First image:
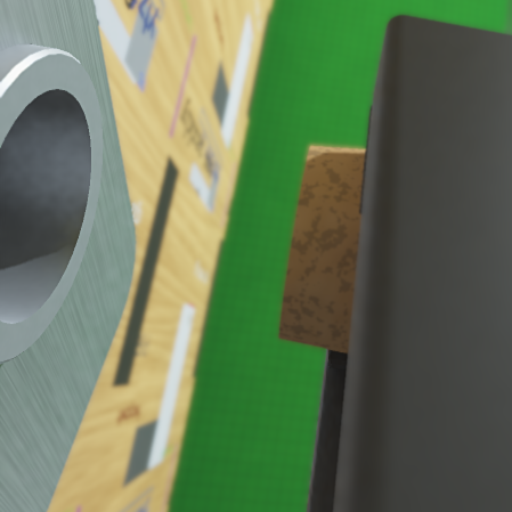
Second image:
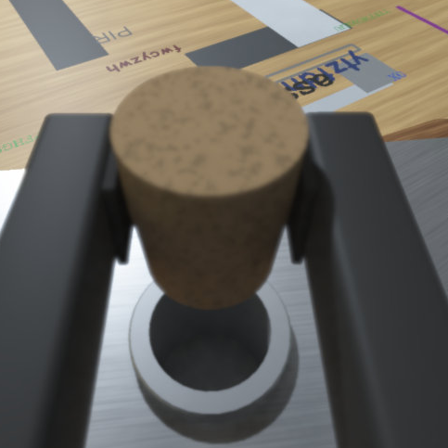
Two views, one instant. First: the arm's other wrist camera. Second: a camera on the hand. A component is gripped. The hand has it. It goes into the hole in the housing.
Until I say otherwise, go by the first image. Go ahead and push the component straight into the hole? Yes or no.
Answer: Yes. It's lined up and straight, so guide it straight in.
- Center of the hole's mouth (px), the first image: [43, 204]
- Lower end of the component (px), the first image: [295, 239]
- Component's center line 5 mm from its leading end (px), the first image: [341, 246]
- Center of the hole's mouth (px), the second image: [210, 326]
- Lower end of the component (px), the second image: [210, 249]
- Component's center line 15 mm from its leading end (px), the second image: [209, 186]
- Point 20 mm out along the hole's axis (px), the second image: [209, 268]
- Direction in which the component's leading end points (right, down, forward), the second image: [0.00, 0.76, 0.65]
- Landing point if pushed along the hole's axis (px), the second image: [210, 327]
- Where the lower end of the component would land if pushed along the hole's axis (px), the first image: [43, 205]
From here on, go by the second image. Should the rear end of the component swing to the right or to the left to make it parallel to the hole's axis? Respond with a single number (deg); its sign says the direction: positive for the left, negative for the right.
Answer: 0
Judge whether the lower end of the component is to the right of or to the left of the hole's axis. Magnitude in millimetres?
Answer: 0 mm
